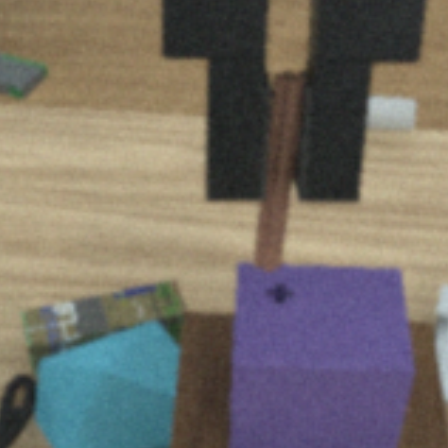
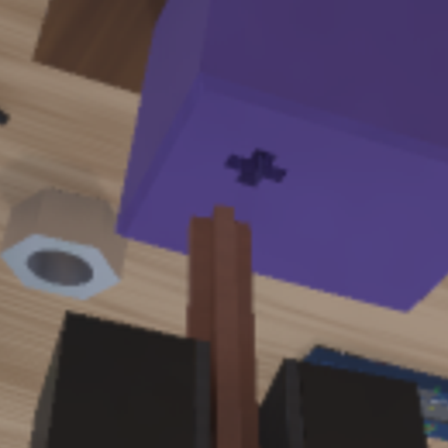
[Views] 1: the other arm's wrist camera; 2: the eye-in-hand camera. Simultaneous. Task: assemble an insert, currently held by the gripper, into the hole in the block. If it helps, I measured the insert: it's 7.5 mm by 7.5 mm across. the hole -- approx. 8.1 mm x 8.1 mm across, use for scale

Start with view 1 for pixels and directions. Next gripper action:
Swing the insert's tail end 3° left and 11° closer to the camera, pivoting on its tip. Roll it 9° clockwise, as seen from its tail end. Move the insert 4 mm right. Then push it straight in.

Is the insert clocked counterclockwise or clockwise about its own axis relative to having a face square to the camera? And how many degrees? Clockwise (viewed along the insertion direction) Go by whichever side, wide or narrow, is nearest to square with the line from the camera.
Hard to tell from this view: somewhere between 2° clockwise and 34° counterclockwise. I'd look again from closer, or from another side.
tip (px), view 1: (267, 265)
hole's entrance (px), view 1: (279, 293)
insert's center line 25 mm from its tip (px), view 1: (276, 187)
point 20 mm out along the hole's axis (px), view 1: (283, 242)
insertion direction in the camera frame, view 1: [-0.01, 0.71, 0.70]
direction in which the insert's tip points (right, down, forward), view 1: [-0.07, 0.83, 0.56]
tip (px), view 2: (219, 225)
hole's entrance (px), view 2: (255, 168)
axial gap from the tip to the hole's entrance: 11 mm
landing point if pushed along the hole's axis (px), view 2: (227, 158)
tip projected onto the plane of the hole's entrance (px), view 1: (265, 291)

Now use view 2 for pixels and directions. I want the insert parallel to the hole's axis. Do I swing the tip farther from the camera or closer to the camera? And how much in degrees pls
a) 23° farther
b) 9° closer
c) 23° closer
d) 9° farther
b

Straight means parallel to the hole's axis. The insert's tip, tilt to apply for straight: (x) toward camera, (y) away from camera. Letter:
x
